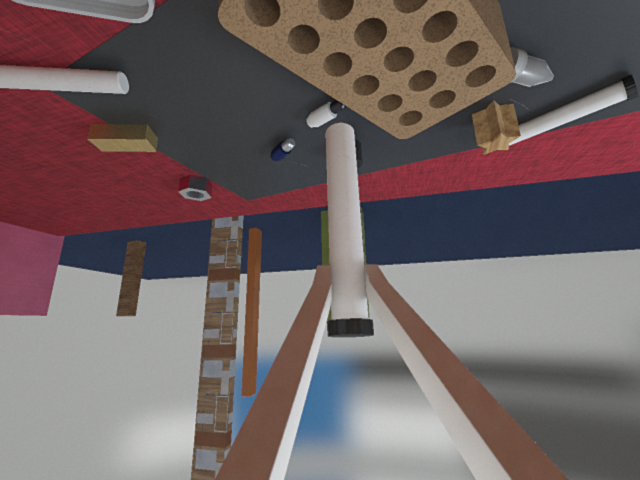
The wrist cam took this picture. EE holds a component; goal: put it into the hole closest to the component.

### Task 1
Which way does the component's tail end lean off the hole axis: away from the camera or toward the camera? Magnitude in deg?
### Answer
Toward, 6°

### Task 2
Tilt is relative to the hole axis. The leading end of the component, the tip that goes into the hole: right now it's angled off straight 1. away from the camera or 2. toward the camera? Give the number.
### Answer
1

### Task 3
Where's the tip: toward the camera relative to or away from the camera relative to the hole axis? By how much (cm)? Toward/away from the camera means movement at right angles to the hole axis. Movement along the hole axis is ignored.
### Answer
Away, 0.49 cm

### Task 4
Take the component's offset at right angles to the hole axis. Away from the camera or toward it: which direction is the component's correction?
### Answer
Toward the camera.
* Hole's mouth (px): [337, 65]
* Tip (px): [339, 132]
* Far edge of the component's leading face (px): [340, 140]
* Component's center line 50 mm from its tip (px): [343, 211]
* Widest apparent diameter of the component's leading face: 25 px
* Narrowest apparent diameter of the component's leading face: 18 px
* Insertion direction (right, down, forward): [-0.02, -0.96, 0.27]
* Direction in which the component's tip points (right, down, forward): [-0.02, -0.93, 0.37]
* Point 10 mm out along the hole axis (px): [338, 78]
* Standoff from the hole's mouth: 4.20 cm
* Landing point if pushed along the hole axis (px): [337, 71]
